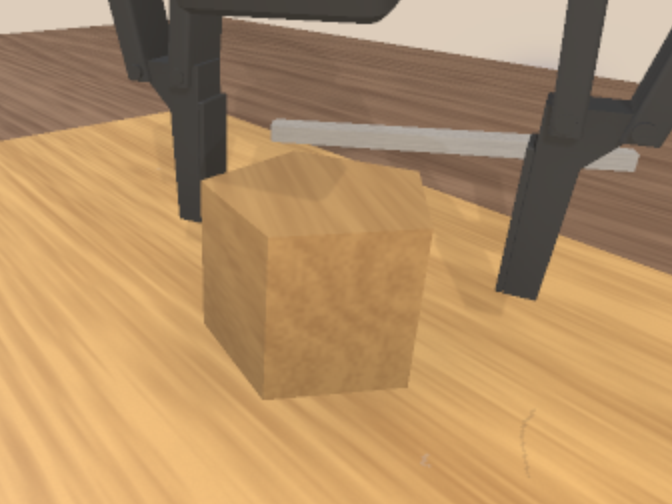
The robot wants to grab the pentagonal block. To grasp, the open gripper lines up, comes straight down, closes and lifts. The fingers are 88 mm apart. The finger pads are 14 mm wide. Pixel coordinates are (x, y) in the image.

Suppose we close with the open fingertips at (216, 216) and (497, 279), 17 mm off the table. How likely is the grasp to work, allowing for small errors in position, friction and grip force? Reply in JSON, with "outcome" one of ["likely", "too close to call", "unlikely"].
{"outcome": "likely"}
